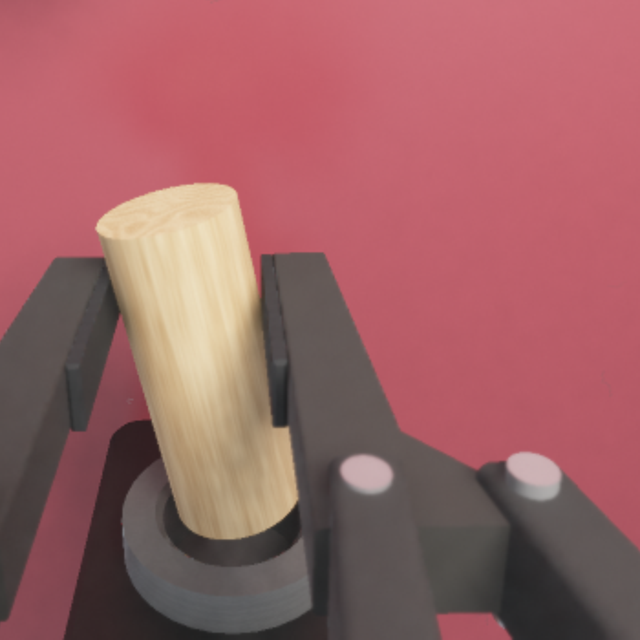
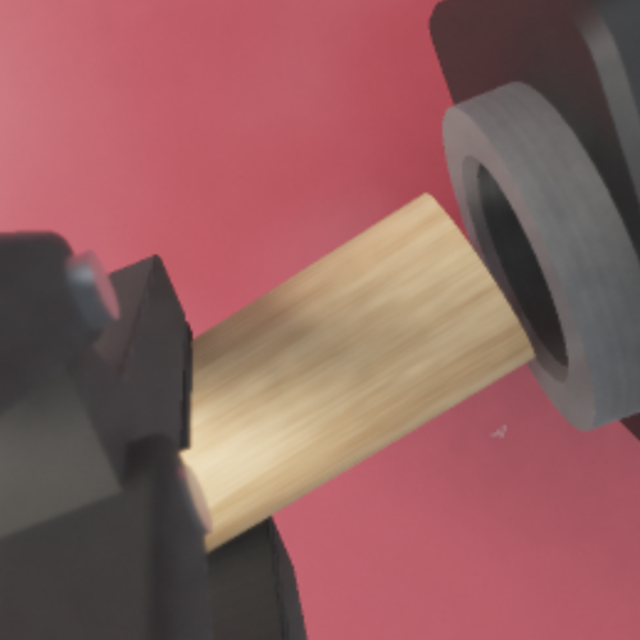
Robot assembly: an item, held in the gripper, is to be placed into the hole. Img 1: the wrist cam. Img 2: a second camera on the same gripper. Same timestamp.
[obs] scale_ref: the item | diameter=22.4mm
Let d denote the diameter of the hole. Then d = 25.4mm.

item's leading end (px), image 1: (238, 491)
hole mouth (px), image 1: (232, 506)
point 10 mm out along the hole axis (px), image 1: (231, 459)
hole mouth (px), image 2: (511, 268)
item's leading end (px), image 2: (477, 274)
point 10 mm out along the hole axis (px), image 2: (430, 299)
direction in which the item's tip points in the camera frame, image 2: [0.84, -0.54, -0.12]
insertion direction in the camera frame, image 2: [0.93, -0.37, -0.08]
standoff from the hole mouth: 4.1 mm
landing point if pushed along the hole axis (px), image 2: (511, 261)
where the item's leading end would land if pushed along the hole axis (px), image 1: (239, 510)
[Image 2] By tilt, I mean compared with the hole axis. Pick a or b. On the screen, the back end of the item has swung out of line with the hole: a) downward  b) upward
a
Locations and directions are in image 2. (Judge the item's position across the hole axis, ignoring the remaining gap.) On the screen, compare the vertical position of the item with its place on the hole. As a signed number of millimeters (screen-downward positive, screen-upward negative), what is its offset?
-0.7 mm
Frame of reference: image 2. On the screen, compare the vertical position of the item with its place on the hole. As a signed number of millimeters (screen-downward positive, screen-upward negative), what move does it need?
+0.7 mm
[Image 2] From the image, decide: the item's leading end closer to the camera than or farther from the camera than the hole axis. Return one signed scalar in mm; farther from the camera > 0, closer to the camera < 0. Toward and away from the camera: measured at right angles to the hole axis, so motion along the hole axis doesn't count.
-1.4
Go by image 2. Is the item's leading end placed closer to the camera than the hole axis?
yes
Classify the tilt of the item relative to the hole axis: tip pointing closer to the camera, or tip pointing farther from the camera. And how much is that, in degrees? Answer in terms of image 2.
4 deg closer
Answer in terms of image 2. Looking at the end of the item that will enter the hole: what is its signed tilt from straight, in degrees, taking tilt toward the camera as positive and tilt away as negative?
4°
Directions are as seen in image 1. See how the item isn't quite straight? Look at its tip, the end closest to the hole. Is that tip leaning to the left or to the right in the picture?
Right
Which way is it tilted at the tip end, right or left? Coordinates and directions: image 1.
right
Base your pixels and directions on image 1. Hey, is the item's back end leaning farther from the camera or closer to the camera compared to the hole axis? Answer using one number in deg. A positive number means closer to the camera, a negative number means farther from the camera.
0
